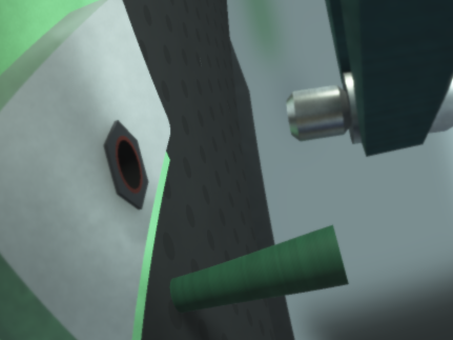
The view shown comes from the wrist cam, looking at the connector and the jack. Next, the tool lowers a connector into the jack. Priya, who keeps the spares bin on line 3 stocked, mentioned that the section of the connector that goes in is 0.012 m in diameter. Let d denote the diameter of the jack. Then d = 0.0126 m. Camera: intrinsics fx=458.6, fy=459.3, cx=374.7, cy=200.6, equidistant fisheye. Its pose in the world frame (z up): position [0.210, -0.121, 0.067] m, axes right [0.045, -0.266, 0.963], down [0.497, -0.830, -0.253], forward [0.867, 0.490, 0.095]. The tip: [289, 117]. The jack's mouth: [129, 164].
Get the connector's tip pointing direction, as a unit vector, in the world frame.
[-0.06, 0.08, -1.00]
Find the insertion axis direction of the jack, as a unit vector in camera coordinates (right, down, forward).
[-0.96, 0.25, -0.09]
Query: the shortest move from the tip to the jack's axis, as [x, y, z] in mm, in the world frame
[0.0, 0.0, 0.0]
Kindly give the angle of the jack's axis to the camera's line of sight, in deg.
67.0
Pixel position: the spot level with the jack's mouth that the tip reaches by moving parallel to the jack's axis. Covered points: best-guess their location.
[129, 164]
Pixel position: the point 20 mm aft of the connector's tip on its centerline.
[372, 105]
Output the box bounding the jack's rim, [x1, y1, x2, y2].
[117, 139, 140, 189]
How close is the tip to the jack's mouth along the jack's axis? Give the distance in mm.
42 mm
